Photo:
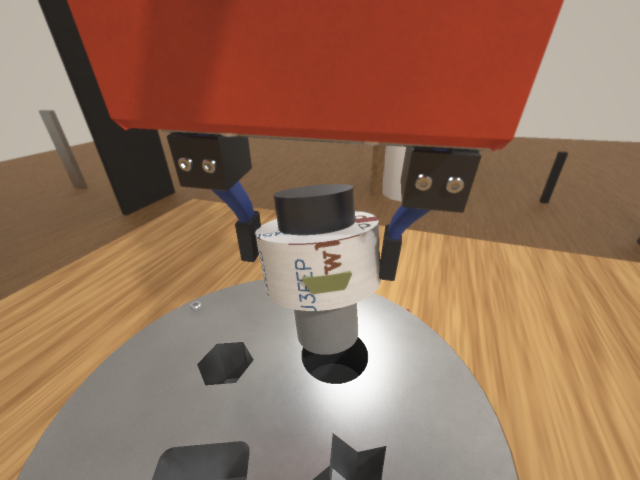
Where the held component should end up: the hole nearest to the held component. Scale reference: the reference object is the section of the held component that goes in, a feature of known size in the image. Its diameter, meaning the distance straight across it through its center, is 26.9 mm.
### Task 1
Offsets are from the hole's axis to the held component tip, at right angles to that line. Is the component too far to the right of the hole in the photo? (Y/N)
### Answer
N
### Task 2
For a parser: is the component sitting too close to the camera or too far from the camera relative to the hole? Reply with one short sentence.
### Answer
It is too far from the camera.
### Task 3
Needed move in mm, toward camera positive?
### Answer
2.1 mm
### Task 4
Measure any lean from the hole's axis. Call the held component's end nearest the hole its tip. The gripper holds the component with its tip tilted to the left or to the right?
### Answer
The tip is tilted to the right.
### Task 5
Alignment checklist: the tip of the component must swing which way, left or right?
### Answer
left
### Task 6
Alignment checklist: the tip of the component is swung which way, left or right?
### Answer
right
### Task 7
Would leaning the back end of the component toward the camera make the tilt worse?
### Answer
No
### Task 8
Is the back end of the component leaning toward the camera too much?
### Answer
No
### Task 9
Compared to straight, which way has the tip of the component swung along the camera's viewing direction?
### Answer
Toward the camera
